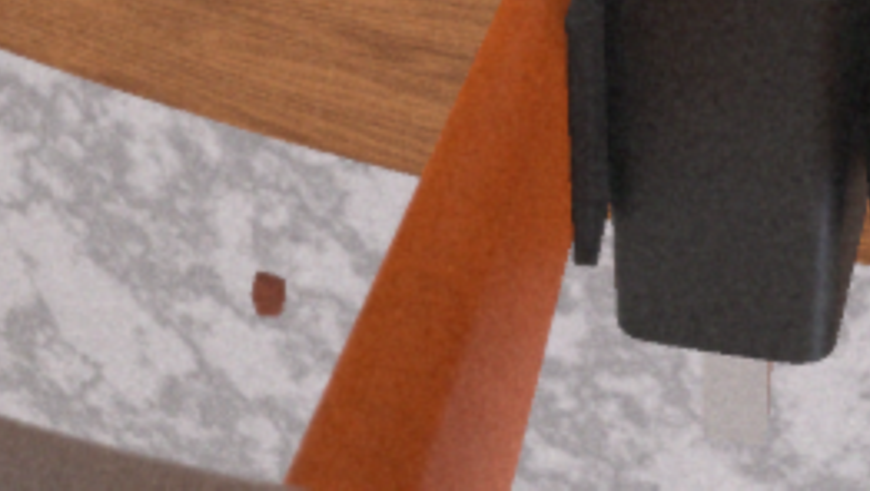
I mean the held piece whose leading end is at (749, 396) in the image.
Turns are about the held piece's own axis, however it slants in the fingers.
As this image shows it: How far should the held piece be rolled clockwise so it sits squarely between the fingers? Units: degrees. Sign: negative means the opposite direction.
-11

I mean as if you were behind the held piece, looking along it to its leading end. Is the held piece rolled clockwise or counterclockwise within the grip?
Clockwise

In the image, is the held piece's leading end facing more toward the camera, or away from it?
Away

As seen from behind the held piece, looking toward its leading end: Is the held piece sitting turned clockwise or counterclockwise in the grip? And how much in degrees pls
11° clockwise
